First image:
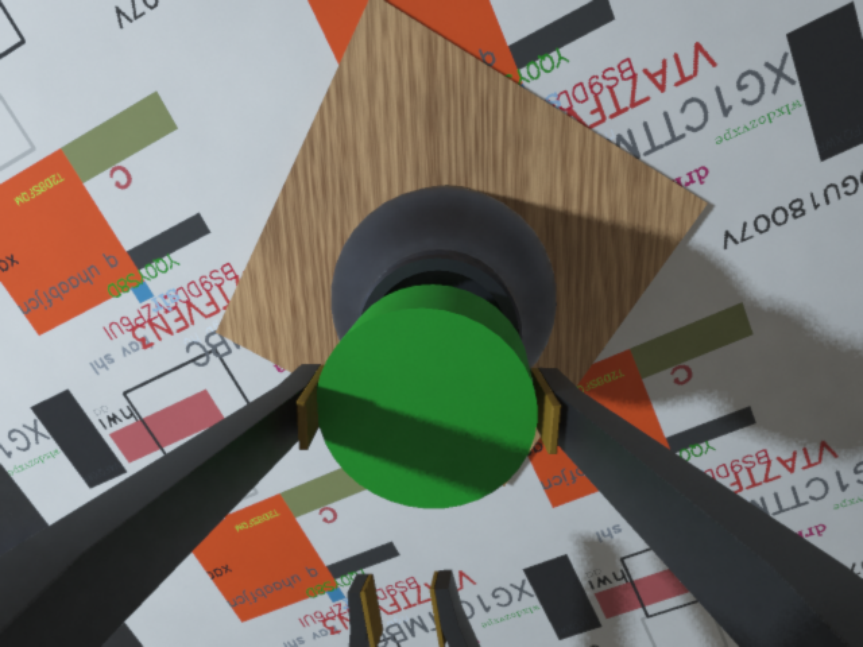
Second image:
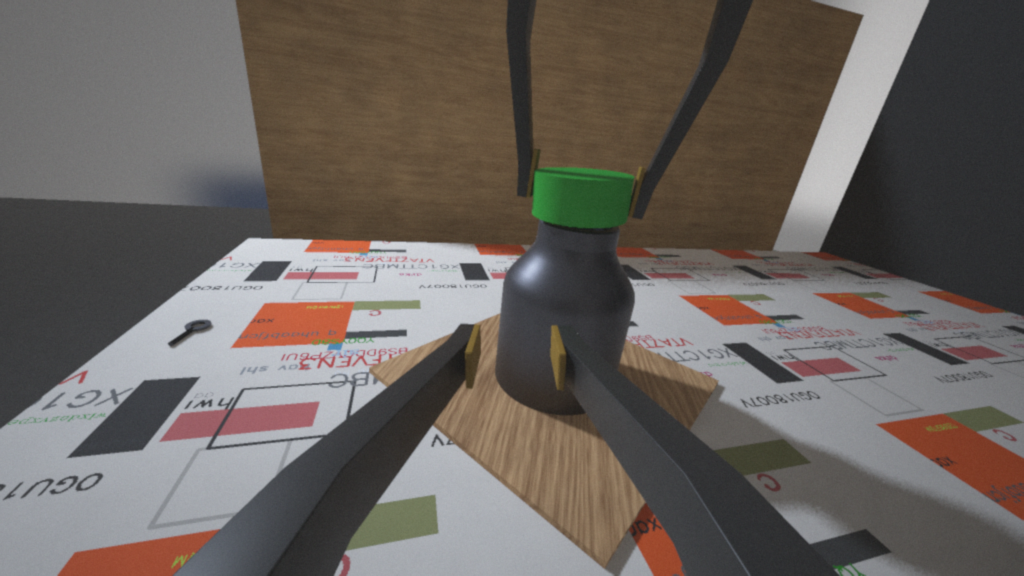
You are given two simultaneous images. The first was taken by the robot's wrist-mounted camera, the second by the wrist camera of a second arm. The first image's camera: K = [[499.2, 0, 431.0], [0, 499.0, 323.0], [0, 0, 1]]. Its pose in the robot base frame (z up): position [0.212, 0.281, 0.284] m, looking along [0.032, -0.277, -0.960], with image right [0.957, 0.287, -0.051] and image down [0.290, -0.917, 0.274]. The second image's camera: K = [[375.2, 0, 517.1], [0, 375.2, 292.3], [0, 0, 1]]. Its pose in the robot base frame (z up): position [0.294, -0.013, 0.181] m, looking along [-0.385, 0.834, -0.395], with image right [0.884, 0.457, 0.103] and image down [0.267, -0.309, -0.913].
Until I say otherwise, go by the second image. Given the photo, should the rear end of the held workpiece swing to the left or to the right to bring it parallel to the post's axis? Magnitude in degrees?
right, 3 degrees
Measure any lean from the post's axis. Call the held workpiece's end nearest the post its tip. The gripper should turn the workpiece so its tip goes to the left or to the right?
So the tip goes to the left.
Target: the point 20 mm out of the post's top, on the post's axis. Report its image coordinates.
[584, 191]
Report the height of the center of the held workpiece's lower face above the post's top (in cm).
0.6 cm
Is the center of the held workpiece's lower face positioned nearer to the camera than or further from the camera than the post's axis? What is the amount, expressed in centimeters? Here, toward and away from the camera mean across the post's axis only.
nearer, 1.1 cm
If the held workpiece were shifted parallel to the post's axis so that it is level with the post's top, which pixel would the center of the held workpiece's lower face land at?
[577, 225]
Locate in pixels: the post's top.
[579, 221]
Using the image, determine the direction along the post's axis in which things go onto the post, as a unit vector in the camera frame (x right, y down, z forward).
[-0.10, 0.91, 0.39]
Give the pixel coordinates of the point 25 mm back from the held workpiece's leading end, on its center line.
[583, 175]
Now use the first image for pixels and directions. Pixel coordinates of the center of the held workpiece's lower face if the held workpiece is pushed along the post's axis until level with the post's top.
[434, 369]
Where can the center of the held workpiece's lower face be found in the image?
[433, 376]
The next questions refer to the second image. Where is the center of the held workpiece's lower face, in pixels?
[578, 215]
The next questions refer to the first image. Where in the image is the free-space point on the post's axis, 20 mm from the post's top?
[435, 359]
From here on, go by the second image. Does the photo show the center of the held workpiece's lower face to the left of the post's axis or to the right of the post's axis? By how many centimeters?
left, 0.1 cm
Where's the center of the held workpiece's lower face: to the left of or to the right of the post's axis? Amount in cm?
left, 0.1 cm
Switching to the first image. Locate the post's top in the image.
[438, 338]
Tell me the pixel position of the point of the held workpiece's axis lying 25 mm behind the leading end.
[424, 412]
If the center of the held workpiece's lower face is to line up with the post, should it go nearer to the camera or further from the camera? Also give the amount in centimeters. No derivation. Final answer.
nearer, 1.1 cm
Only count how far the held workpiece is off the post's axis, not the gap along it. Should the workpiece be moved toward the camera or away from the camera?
toward the camera
